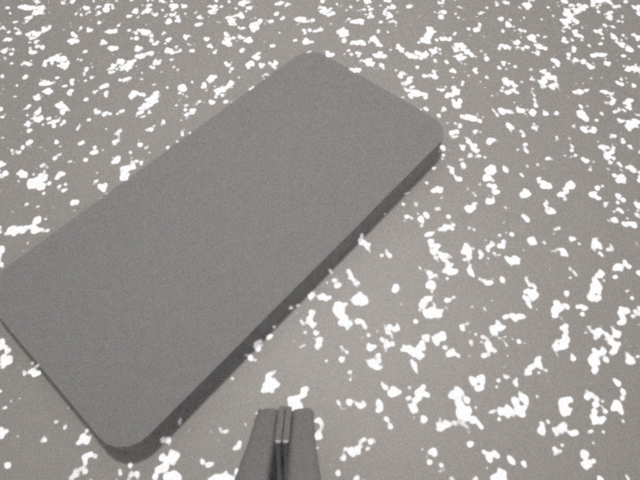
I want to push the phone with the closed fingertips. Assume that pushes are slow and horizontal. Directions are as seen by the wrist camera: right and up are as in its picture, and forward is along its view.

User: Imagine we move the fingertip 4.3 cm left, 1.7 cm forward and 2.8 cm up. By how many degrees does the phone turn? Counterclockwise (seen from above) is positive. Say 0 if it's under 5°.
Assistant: -19

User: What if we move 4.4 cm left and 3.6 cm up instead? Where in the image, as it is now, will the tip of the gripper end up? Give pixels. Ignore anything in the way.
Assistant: (131, 296)

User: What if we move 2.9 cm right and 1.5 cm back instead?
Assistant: (399, 449)
